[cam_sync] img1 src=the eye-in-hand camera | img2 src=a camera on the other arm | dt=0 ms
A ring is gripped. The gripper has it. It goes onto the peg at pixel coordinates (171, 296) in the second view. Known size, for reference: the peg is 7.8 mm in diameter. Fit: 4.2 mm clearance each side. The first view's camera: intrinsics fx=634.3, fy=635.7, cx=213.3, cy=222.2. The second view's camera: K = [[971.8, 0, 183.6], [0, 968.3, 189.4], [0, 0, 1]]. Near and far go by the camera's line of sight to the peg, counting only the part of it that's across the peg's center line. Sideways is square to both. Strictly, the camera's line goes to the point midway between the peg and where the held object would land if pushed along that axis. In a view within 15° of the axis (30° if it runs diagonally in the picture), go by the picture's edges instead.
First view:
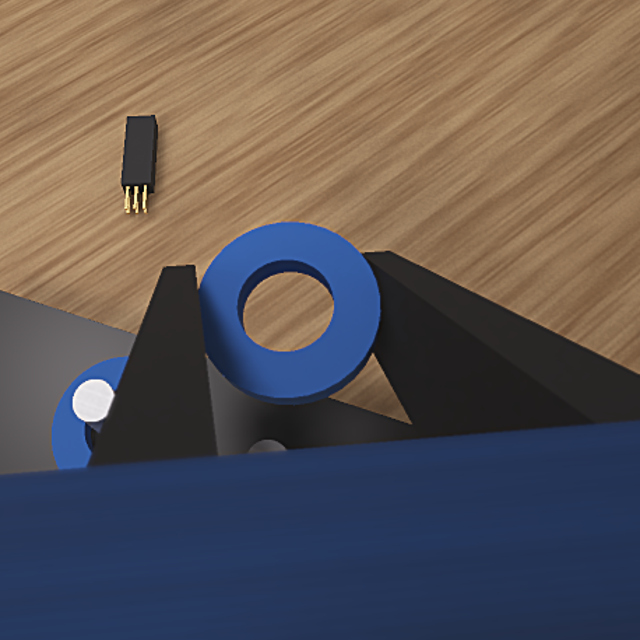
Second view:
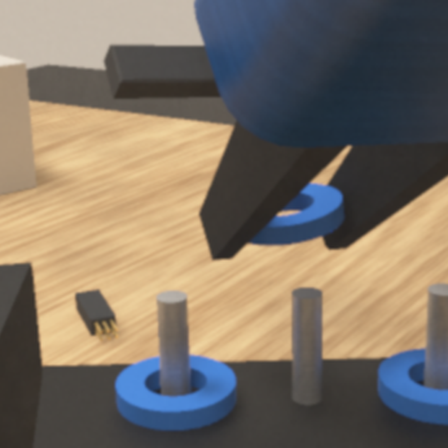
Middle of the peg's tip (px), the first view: [93, 400]
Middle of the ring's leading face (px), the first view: [288, 315]
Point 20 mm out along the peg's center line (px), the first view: [60, 370]
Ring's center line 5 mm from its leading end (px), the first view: [285, 304]
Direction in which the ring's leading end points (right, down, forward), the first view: [0.23, 0.46, 0.86]
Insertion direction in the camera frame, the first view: [0.09, 0.48, 0.87]
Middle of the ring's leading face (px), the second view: [286, 222]
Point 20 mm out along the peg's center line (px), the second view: [168, 221]
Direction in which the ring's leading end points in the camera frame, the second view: [0.17, 0.93, 0.33]
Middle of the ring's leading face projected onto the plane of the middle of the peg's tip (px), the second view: [287, 260]
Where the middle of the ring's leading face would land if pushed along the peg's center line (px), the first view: [288, 335]

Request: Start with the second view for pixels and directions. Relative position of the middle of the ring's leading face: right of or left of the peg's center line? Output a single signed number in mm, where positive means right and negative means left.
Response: +30

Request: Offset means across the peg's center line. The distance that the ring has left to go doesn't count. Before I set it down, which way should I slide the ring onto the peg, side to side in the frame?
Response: Left

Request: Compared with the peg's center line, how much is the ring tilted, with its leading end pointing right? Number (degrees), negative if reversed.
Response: +7

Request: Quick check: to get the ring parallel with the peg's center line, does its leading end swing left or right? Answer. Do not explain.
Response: Left

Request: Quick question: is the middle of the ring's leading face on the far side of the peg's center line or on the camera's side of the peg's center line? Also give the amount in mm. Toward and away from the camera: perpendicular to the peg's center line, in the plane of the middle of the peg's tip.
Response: 23 mm to the far side

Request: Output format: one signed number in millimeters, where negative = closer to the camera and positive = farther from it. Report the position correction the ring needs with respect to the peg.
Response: -23

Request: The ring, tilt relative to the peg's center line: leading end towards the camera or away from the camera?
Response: Away

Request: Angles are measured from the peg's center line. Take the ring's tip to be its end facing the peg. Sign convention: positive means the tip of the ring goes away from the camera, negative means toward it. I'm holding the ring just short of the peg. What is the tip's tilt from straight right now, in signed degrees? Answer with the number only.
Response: 3
